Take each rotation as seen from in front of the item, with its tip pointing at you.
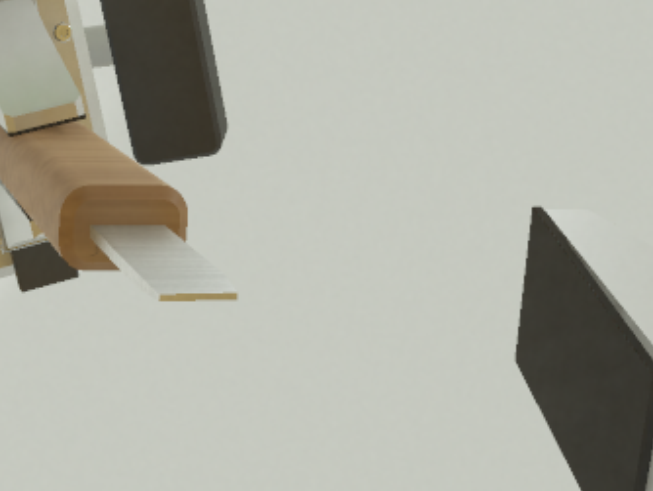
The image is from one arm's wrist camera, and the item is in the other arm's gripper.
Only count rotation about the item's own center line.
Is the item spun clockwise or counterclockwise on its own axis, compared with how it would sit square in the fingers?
clockwise

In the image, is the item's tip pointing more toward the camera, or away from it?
toward
